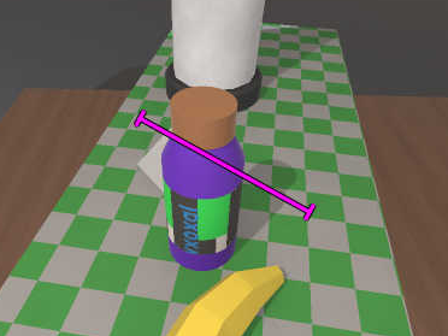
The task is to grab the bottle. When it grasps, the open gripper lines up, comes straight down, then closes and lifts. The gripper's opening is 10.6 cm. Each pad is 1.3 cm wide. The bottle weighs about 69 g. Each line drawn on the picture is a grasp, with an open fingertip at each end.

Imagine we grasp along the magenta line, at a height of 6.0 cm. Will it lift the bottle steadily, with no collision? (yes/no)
yes
